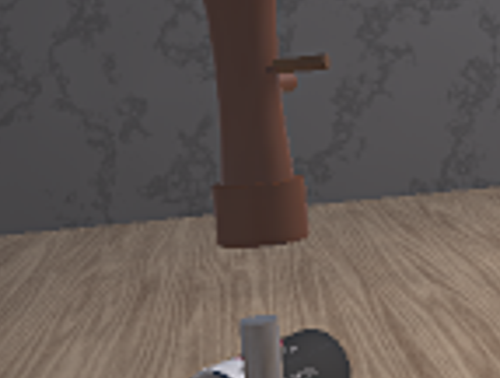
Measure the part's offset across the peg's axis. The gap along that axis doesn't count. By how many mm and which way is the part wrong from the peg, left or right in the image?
2.1 mm right
